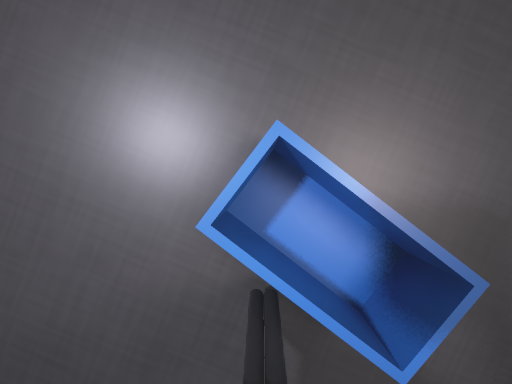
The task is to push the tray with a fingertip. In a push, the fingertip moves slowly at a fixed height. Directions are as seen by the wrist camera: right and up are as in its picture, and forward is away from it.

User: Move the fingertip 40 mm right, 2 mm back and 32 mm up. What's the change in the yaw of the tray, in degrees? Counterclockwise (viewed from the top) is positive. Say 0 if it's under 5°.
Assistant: 30
